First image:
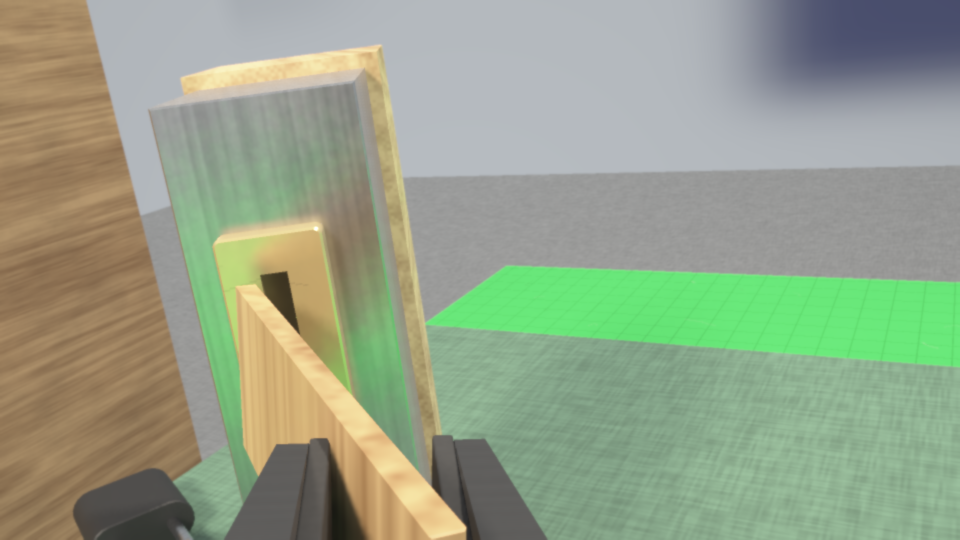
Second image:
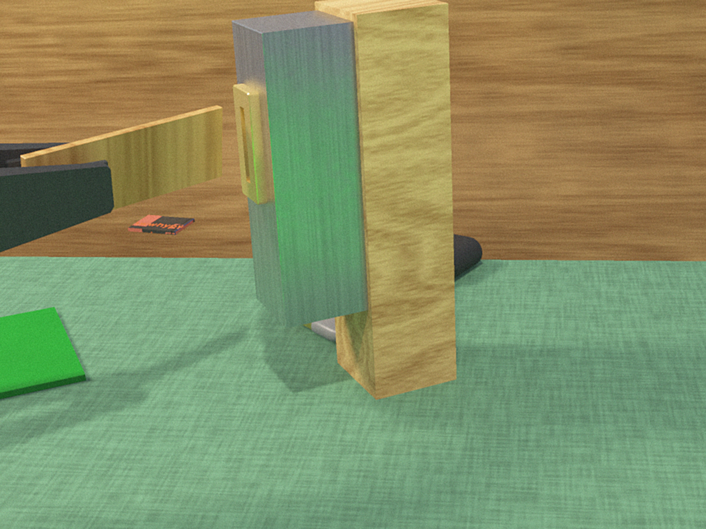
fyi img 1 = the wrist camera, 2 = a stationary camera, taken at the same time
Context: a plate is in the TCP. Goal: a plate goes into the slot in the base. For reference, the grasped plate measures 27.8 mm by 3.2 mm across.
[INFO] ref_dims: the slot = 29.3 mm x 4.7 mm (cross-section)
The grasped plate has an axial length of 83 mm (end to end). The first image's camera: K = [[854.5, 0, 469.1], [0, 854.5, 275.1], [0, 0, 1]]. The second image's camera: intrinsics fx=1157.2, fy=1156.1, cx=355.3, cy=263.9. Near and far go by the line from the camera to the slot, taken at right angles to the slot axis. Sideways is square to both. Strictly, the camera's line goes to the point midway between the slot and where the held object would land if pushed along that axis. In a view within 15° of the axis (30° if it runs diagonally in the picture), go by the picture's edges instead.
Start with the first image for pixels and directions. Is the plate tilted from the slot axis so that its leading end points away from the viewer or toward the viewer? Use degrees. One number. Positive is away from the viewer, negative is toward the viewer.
11.3

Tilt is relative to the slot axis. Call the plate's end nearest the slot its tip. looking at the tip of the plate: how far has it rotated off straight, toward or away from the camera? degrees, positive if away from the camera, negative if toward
+11.3°

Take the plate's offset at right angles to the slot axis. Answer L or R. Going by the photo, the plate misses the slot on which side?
L

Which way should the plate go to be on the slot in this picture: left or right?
right

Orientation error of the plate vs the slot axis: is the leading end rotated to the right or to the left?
left

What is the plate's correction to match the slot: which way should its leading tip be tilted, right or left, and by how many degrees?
Right, 18.1 degrees

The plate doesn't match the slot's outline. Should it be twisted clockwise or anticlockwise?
anticlockwise

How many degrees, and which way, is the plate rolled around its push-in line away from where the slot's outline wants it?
9.1° clockwise.
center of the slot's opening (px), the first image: (289, 351)
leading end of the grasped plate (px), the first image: (249, 366)
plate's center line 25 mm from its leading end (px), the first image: (283, 422)
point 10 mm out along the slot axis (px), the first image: (281, 374)
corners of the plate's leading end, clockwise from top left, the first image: (235, 286), (255, 284), (262, 441), (243, 444)
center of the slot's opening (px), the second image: (245, 145)
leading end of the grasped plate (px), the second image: (219, 141)
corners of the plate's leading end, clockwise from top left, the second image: (217, 105), (222, 107), (222, 176), (217, 173)
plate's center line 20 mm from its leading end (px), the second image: (177, 153)
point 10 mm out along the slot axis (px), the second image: (219, 149)
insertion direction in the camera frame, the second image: [0.91, -0.19, 0.36]
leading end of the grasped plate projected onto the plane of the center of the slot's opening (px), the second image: (240, 137)
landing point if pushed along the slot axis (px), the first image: (257, 348)

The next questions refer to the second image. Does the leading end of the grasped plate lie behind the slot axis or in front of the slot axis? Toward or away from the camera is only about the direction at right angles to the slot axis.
behind

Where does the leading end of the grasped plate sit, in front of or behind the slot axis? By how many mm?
behind, 4.8 mm
